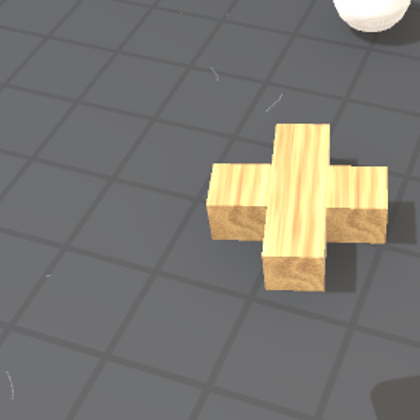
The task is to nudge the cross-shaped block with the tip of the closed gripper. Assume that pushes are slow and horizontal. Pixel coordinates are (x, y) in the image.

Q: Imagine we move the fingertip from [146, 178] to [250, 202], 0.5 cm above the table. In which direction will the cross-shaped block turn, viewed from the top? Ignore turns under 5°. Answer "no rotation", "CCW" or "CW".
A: no rotation
